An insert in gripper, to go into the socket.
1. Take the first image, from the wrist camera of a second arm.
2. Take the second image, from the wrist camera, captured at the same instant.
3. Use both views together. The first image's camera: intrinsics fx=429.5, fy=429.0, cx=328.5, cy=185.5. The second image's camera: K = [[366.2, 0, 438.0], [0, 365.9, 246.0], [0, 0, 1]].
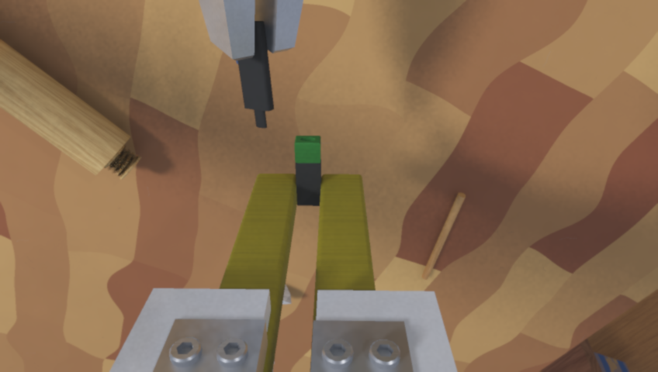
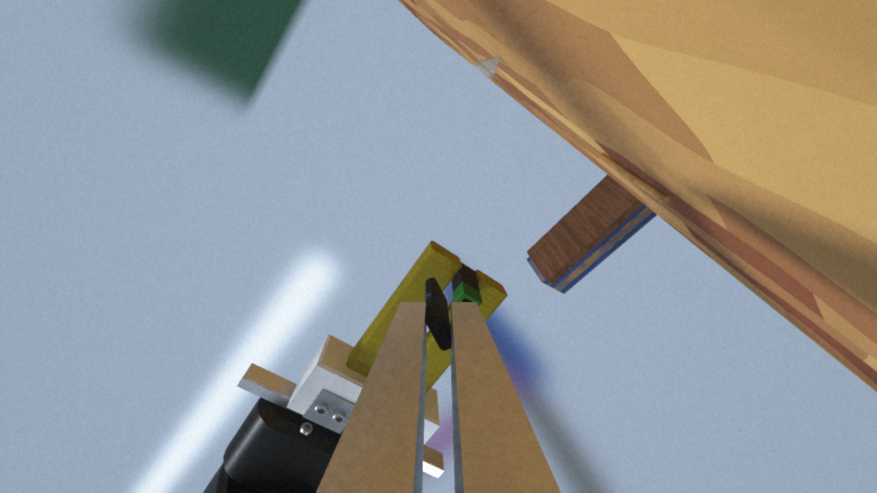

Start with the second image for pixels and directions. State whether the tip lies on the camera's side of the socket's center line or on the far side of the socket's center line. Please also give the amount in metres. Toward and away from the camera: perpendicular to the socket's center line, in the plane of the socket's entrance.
0.0102 m to the camera's side

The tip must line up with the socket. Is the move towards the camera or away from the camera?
Away

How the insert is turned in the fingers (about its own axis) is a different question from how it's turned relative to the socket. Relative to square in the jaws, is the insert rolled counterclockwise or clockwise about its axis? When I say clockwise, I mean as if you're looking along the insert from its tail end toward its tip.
Counterclockwise

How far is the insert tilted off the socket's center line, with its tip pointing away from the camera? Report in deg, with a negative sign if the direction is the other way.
7

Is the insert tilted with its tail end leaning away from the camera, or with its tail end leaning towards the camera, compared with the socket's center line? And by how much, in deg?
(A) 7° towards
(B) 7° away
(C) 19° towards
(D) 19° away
A

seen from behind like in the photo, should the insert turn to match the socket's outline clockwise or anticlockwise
anticlockwise

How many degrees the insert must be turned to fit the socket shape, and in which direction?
29° counterclockwise

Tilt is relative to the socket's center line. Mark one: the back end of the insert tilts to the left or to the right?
right

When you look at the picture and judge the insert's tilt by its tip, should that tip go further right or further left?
The tip should go further right.
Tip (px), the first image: (261, 127)
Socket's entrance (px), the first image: (307, 139)
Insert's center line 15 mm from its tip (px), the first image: (255, 78)
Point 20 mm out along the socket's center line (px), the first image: (306, 76)
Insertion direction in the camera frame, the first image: [0.00, 0.83, 0.55]
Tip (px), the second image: (435, 284)
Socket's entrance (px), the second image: (468, 302)
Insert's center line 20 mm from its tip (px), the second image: (437, 312)
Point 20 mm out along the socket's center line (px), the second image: (474, 340)
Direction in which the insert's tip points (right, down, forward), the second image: [-0.03, -0.28, 0.96]
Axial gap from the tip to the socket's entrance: 0.0034 m
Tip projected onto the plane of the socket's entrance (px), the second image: (435, 279)
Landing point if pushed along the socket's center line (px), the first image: (262, 137)
